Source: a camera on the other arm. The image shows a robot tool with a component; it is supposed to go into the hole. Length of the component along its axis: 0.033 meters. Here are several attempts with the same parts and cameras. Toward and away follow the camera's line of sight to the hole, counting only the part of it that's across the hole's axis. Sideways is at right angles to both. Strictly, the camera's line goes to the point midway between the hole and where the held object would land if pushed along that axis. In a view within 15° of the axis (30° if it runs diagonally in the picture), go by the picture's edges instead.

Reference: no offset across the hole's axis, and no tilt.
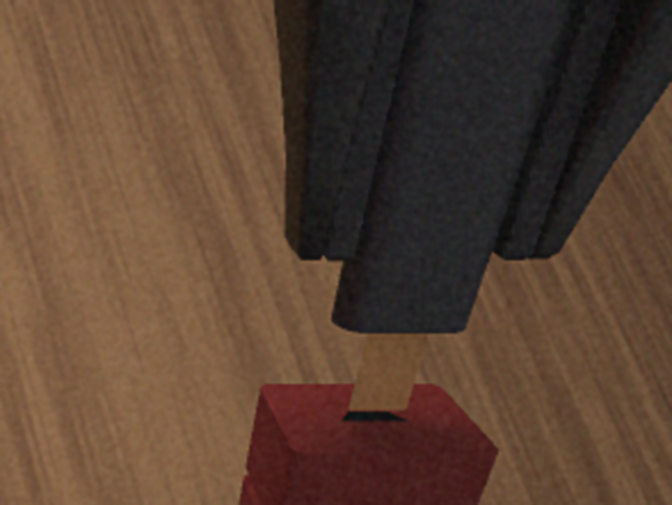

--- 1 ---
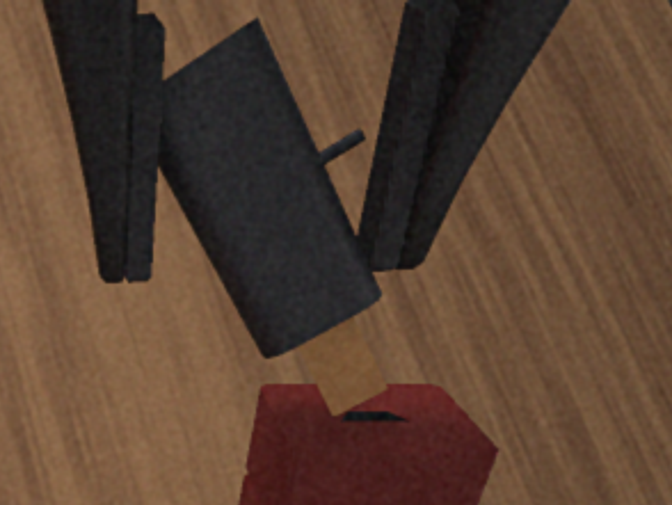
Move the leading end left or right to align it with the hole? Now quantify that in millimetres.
Right, 1 mm
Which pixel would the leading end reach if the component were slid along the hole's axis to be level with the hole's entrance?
(354, 414)

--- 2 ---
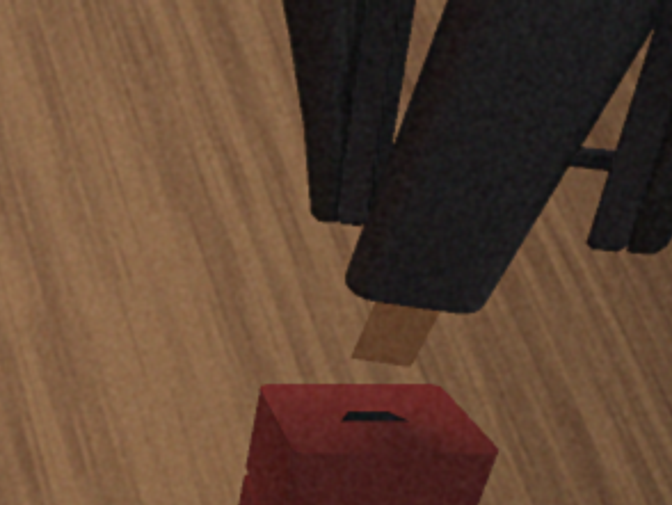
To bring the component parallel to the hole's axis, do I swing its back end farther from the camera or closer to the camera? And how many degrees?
Farther, 19°
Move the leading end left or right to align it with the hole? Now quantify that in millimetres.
Right, 1 mm
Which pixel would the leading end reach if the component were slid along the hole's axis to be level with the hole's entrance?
(366, 408)

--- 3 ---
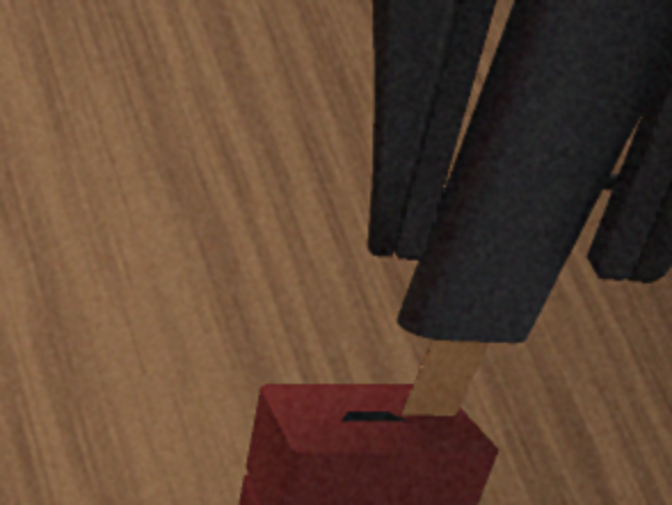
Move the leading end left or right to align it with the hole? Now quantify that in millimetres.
Left, 4 mm
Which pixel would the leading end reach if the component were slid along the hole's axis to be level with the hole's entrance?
(422, 417)

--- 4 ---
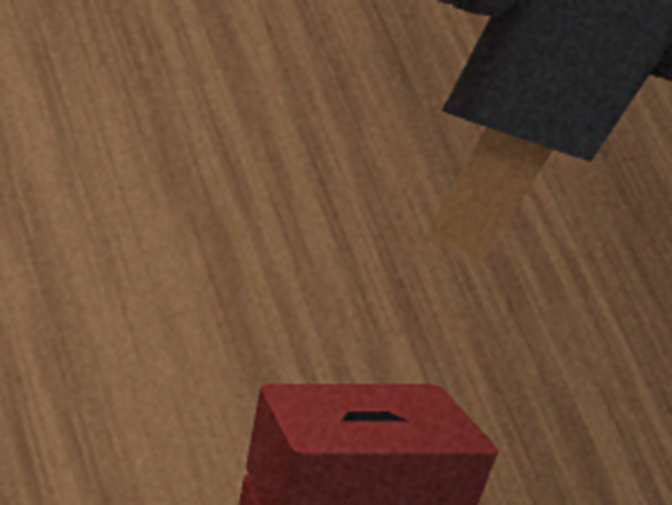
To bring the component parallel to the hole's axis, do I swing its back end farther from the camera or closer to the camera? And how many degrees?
Closer, 8°
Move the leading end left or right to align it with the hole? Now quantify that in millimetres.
Left, 2 mm
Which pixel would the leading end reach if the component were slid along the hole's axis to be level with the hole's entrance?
(392, 440)

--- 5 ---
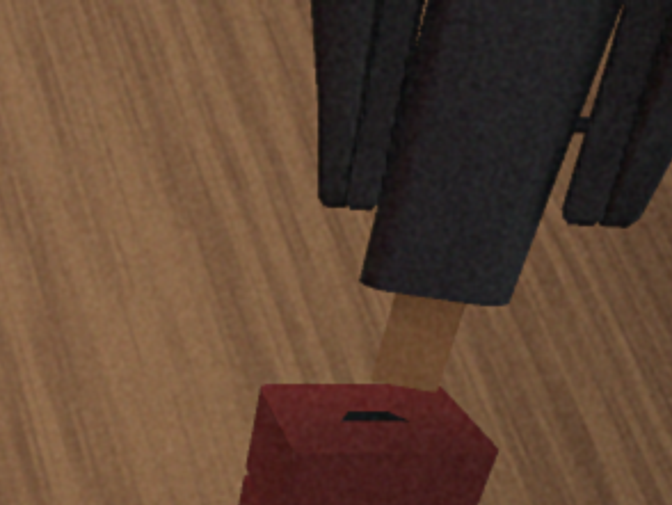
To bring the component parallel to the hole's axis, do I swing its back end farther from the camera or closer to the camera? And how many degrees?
Closer, 3°
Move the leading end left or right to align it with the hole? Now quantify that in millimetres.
Left, 2 mm
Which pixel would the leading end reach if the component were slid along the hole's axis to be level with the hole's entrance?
(387, 436)
